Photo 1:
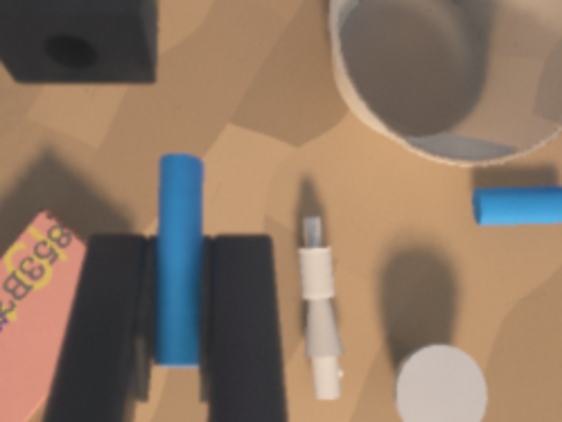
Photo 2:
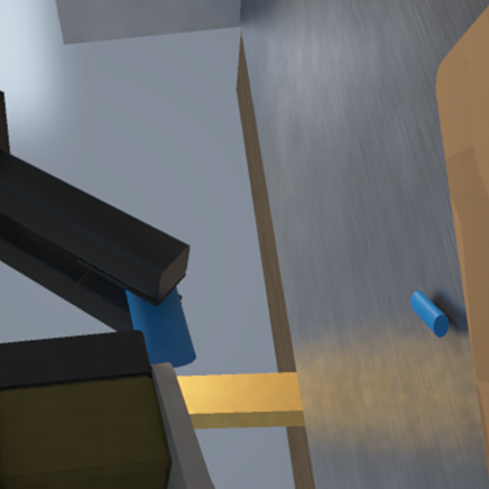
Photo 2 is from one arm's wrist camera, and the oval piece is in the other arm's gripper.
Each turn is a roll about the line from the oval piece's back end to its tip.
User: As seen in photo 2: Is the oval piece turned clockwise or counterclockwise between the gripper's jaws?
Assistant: clockwise
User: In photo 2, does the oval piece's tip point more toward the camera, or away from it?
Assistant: toward
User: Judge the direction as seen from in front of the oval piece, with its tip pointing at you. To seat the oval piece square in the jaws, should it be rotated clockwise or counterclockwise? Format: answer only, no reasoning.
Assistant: counterclockwise
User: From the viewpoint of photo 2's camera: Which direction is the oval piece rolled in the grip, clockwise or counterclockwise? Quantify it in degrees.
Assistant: clockwise, 6°
